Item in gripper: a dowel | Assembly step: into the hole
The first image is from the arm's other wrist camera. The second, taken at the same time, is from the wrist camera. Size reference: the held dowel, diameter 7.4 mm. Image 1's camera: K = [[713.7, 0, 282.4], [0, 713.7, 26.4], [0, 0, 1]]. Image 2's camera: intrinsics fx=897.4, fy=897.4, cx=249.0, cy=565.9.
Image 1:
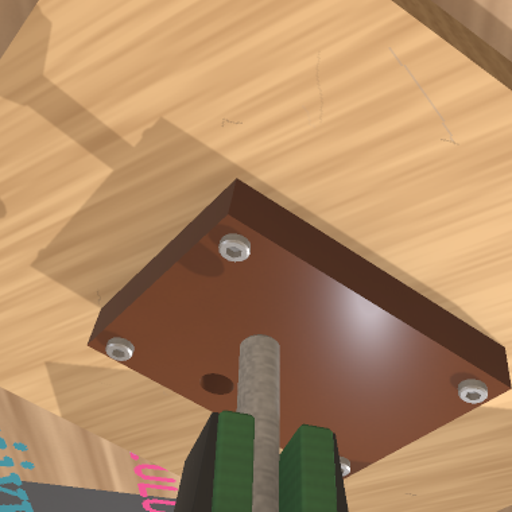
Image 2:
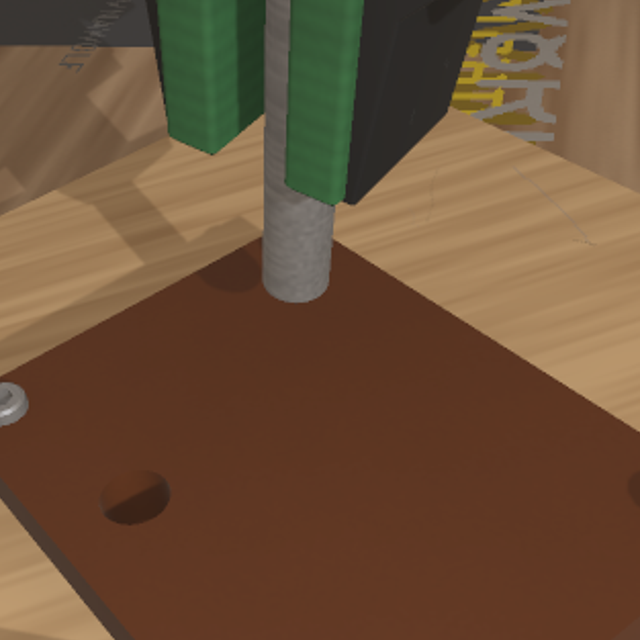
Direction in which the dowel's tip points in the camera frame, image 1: [0.00, -0.56, 0.83]
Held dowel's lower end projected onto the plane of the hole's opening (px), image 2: [299, 339]
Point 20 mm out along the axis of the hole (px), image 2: [88, 347]
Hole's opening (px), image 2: [134, 496]
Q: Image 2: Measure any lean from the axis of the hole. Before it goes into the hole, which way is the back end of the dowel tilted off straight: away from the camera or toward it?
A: The back end is tilted 5° toward the camera.
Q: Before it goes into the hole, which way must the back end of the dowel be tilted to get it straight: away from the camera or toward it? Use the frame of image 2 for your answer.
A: The back end must be tilted 5° away from the camera.
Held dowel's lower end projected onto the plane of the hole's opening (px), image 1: [265, 308]
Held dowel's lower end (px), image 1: [259, 343]
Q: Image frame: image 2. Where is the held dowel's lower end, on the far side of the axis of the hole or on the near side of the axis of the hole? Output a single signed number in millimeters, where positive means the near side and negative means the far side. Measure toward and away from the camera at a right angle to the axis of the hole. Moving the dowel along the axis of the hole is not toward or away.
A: -20.5
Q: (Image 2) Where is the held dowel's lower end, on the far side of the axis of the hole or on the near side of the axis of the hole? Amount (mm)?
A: 20.5 mm to the far side
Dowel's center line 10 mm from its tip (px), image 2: [299, 206]
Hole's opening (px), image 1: [216, 384]
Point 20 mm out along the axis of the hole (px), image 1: [196, 481]
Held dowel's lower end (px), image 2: [295, 284]
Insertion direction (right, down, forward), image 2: [0.10, 0.60, 0.80]
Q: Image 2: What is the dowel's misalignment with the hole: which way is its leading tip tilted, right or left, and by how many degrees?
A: Left, 5 degrees
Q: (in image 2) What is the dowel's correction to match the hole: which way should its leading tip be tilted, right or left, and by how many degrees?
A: Right, 5 degrees
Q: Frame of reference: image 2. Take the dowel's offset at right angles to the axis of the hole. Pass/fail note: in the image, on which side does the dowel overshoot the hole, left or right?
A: Right
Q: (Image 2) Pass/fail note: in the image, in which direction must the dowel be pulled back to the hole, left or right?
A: Left
